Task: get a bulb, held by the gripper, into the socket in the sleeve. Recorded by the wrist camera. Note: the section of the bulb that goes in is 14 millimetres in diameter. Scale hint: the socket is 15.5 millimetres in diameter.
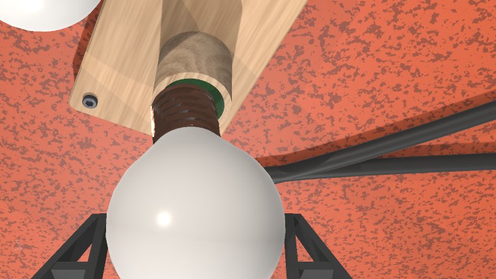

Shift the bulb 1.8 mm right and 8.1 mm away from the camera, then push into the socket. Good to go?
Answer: No. Tilt the bulb's rear end 8° left, pivoting on its leading end. Then make that move, and guide it straight in.
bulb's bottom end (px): (183, 107)
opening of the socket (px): (191, 104)
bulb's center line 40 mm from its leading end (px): (201, 265)
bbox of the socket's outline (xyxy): [158, 78, 224, 128]
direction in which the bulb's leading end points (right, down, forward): [-0.14, -0.69, 0.71]
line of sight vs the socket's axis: 40°
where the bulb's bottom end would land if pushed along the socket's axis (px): (186, 76)
